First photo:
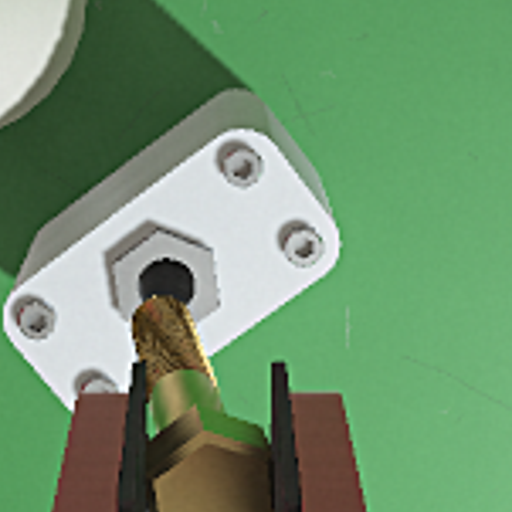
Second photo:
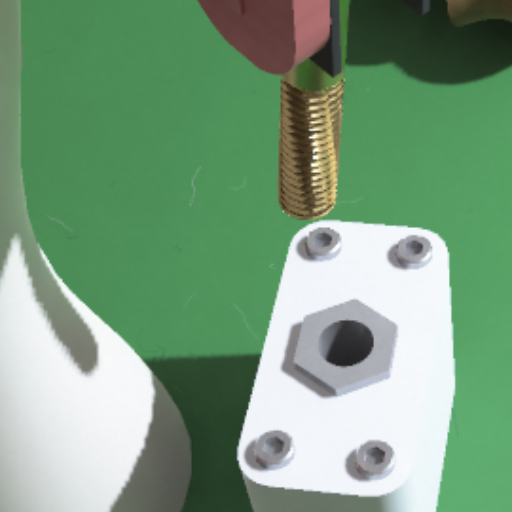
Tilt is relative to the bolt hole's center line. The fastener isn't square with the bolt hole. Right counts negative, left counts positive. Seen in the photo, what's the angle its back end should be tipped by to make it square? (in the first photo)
8°

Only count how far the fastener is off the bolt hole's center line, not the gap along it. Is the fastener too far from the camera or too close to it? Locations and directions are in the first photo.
Too close to the camera, by 4.1 mm.

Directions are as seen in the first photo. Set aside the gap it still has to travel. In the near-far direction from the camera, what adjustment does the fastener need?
Move it farther from the camera.

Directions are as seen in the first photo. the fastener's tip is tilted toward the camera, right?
yes

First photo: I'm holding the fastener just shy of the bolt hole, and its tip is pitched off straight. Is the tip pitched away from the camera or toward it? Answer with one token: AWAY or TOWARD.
TOWARD

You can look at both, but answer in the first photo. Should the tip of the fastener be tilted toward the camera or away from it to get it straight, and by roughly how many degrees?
Away from the camera, 2°
